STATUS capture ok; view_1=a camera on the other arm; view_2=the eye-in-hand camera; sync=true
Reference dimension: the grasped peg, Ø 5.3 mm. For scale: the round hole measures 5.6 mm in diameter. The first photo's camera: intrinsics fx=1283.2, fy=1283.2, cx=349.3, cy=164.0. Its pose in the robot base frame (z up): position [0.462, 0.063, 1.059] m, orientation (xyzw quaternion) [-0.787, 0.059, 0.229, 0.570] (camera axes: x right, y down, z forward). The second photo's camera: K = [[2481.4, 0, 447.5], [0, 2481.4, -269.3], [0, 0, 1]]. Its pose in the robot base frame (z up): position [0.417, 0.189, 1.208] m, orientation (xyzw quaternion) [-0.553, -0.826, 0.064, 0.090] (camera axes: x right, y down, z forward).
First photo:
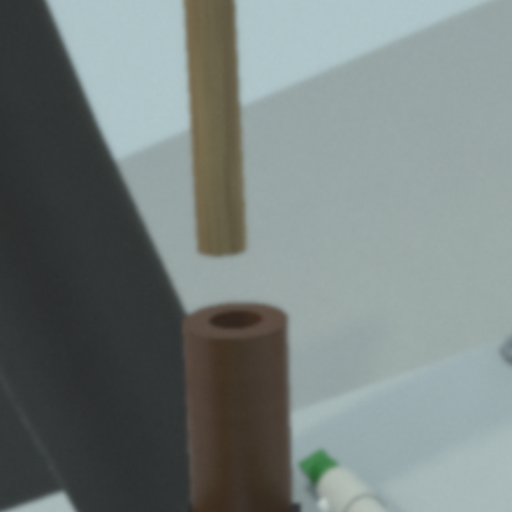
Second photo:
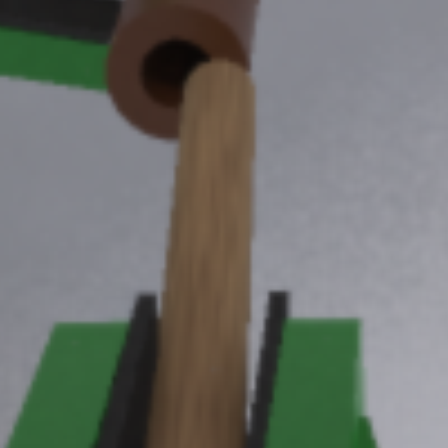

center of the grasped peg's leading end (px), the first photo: [222, 249]
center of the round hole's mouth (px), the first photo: [235, 319]
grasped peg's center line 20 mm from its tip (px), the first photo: [212, 61]
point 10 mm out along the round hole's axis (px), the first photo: [232, 227]
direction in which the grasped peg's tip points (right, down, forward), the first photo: [0.03, 0.98, 0.20]
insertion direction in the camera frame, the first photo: [0.02, 0.97, 0.23]
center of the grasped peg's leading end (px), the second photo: [219, 94]
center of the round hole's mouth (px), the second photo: [177, 73]
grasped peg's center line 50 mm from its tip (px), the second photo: [197, 422]
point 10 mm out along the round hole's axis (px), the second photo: [166, 122]
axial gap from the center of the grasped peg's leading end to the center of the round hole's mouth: 6.6 mm
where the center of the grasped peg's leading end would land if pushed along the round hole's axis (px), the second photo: [224, 63]
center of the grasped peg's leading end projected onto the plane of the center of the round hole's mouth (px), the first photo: [224, 308]
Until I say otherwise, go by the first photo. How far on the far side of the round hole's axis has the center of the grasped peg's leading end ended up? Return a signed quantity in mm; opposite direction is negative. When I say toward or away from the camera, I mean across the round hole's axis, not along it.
3.5
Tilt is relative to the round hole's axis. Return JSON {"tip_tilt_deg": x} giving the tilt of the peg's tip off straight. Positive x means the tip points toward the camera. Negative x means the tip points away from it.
{"tip_tilt_deg": 2}
